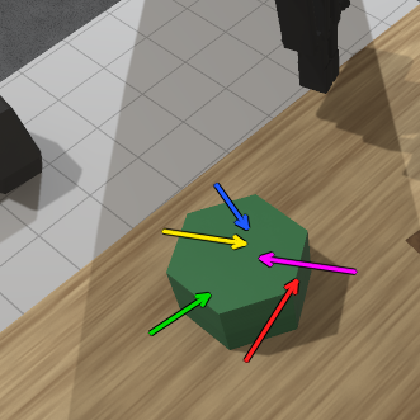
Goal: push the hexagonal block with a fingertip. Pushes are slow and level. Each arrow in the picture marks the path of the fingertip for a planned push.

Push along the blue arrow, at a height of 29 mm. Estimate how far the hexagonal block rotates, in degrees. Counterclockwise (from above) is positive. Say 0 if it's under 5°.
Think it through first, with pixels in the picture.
The push goes from (216, 185) to (246, 227).
In the picture, it goes mostly down.
The center of mass is at (242, 271). Projected to the push's height, it's at (241, 265).
The push's line passes right of the center of mass.
Pushing down, right of the center of mass, turns it clockwise.
Answer: -13
